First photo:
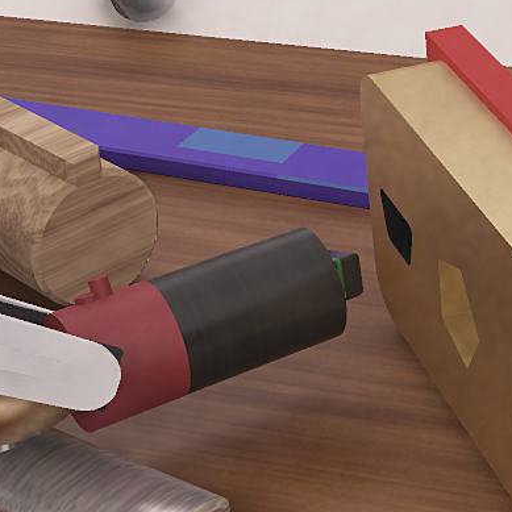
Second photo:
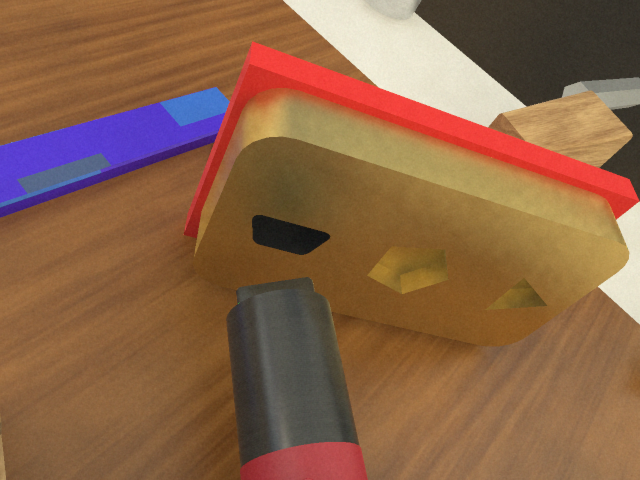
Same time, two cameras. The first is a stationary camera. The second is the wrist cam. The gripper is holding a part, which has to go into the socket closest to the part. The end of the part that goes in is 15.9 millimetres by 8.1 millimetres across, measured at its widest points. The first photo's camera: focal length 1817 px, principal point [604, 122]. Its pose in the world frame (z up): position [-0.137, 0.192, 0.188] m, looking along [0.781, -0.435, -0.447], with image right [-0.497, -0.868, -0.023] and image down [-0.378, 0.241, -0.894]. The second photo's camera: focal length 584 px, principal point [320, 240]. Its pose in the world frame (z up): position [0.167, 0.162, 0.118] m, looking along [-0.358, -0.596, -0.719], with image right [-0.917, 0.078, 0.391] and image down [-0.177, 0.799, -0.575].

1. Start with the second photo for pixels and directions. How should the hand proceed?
Tilt the part's back end 10.6° left and 3.6° toward the camera, pivoting on its leading end. Roll it 22.7° clockwise, as seen from its back end. Move the part 1.8 mm right and 5.7 mm toward the camera. Then guide it straight in.
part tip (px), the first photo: [345, 271]
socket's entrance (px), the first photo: [397, 229]
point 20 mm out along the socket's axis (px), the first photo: [288, 255]
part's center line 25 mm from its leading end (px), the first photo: [217, 318]
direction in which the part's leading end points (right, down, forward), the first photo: [0.81, -0.28, 0.52]
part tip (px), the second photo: [275, 291]
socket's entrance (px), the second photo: [286, 237]
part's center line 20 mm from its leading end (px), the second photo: [288, 381]
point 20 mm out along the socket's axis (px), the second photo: [282, 317]
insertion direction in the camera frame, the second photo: [0.00, -0.78, 0.63]
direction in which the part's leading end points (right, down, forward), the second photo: [-0.18, -0.81, 0.55]
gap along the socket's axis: 10.1 mm
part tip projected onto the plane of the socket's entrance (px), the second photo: [277, 252]
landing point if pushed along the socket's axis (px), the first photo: [399, 258]
